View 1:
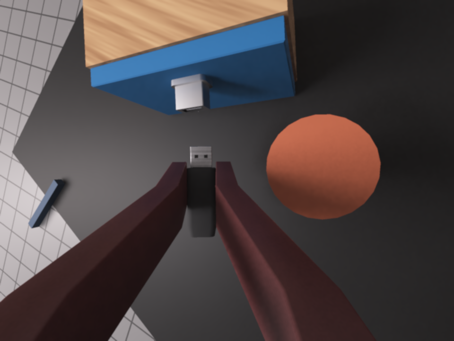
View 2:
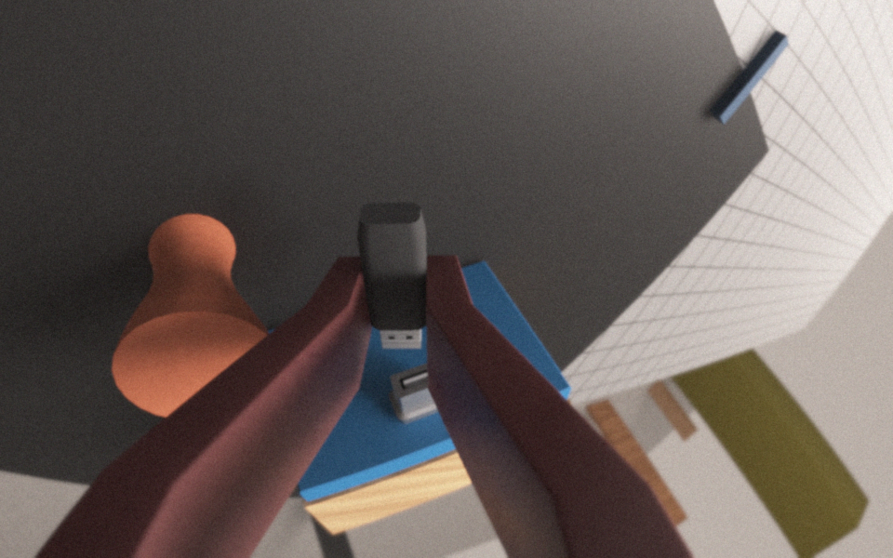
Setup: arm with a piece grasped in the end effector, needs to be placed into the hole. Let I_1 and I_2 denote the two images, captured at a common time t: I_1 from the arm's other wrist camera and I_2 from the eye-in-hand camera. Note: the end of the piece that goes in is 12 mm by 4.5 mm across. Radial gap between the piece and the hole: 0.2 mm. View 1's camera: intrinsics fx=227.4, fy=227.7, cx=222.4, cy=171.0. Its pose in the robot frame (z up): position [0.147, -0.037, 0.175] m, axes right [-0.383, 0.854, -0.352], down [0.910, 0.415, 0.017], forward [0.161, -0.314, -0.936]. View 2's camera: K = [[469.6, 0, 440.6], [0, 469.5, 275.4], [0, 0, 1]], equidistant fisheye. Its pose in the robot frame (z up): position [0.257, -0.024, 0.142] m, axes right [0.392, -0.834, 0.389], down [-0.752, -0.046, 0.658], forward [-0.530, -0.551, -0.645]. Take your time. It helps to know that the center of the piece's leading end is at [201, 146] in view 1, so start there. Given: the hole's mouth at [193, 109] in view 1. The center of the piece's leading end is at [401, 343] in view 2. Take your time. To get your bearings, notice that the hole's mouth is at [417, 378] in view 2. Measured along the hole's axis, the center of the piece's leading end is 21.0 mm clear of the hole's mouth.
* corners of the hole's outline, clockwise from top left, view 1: [181, 110], [201, 107], [205, 109], [185, 112]
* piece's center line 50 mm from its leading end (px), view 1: [202, 234]
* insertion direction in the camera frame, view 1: [-0.04, -1.00, 0.00]
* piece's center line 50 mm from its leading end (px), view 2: [390, 215]
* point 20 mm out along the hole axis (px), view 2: [413, 345]
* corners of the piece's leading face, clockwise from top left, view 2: [383, 337], [421, 337], [421, 348], [382, 348]
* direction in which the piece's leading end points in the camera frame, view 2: [-0.01, 0.70, 0.71]
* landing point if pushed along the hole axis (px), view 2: [407, 378]
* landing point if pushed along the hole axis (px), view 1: [199, 109]
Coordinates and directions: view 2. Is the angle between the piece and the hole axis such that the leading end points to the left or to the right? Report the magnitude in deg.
left, 2.0°
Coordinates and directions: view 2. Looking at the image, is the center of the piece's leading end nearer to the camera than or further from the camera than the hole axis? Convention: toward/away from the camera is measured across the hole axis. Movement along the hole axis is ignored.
further
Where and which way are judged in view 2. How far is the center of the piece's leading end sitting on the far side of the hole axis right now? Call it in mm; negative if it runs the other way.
1
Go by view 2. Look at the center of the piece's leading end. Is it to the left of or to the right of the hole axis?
left
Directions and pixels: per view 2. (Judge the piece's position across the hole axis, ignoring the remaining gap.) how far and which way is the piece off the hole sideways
3 mm left
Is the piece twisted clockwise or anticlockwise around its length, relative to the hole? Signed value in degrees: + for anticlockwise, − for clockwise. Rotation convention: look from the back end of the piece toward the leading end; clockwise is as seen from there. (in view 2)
-21.7
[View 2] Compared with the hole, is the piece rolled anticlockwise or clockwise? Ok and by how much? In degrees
clockwise, 21.7°
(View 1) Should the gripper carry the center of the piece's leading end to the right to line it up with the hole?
no
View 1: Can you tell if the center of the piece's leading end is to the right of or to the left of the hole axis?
right
